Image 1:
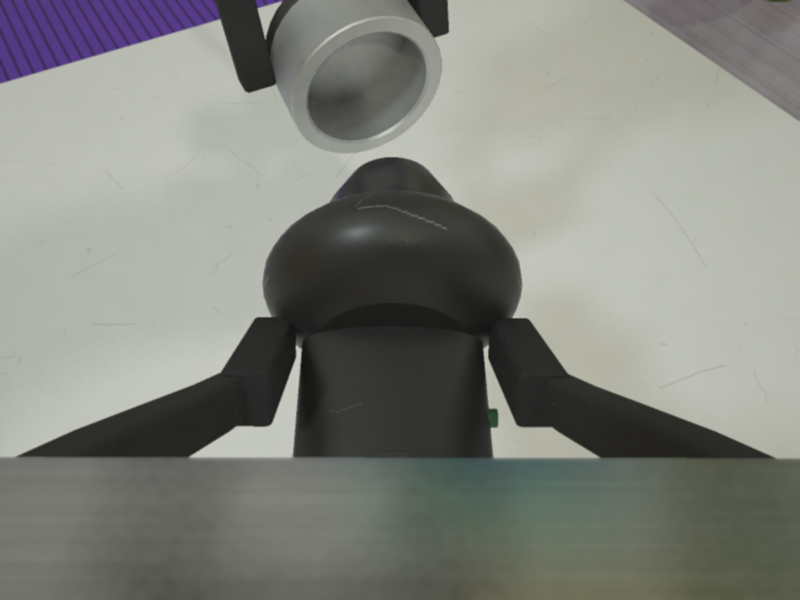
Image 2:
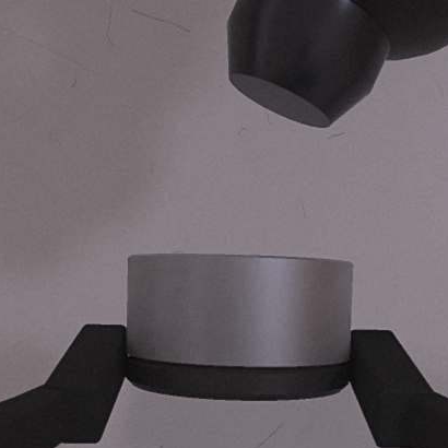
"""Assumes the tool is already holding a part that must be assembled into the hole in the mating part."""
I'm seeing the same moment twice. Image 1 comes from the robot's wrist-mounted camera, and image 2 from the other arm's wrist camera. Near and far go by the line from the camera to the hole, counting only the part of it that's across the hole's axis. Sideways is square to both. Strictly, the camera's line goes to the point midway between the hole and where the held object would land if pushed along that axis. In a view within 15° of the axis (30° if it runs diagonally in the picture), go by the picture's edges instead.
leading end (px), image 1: [392, 189]
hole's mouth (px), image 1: [369, 91]
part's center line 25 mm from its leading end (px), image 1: [392, 269]
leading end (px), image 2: [279, 101]
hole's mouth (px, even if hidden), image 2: [240, 259]
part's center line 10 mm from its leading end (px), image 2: [300, 55]
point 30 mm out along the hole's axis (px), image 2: [245, 106]
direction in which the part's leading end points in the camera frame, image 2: [-0.42, 0.91, 0.07]
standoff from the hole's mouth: 32.0 mm
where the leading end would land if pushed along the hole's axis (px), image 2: [274, 261]
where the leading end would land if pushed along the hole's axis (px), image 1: [346, 108]
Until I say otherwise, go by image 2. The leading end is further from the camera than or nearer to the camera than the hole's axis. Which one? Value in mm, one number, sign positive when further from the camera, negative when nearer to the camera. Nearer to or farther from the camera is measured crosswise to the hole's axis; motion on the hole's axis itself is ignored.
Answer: 3.6
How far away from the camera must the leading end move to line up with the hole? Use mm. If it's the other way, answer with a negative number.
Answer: -3.6
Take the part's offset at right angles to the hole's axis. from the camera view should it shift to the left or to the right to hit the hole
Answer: to the left
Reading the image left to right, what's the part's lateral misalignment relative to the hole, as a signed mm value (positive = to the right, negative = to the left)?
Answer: +6.8 mm
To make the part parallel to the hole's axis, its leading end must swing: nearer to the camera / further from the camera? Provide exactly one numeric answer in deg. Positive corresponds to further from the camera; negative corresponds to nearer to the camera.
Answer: -1.1
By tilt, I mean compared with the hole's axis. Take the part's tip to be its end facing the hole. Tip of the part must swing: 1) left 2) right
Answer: 2
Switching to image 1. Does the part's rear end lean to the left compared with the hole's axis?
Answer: yes
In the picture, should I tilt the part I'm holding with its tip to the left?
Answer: Yes
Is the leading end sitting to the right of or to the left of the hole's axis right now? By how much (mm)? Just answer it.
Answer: 7.6 mm left
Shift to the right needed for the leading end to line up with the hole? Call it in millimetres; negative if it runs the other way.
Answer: 7.6
